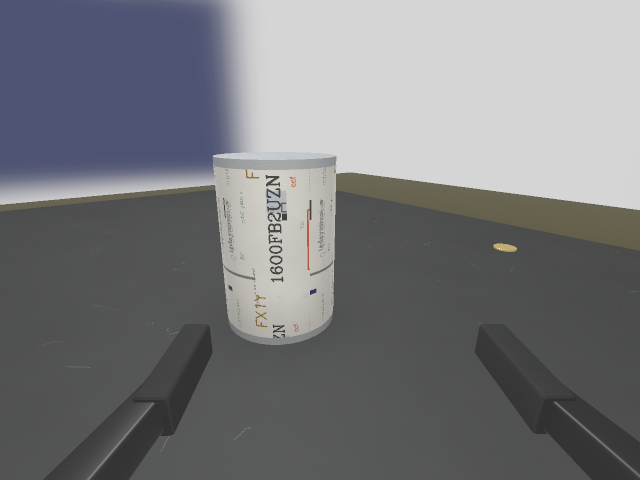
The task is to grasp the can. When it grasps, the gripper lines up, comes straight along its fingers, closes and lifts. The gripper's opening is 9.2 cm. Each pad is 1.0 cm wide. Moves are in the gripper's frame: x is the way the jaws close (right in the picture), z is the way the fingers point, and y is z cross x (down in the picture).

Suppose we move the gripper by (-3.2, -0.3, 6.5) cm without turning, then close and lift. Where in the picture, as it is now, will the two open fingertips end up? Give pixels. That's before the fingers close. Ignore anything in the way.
(187, 259) and (359, 260)

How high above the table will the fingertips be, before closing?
5.8 cm

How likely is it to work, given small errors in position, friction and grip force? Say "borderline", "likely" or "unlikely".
unlikely
